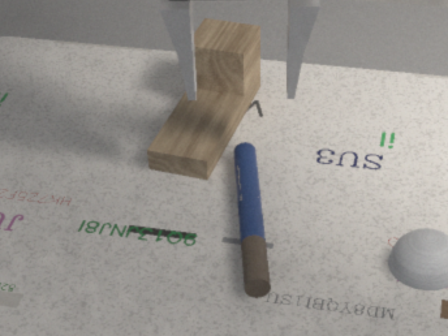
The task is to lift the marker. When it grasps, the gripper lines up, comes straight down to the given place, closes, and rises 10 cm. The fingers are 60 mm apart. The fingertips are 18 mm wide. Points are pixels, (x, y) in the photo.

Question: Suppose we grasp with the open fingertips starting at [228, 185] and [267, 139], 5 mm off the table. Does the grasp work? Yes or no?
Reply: No
